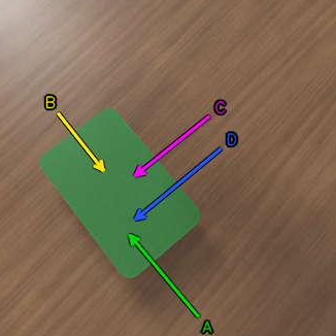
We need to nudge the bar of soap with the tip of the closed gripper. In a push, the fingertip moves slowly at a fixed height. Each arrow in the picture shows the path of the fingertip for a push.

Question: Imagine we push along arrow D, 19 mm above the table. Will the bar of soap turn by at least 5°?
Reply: Yes
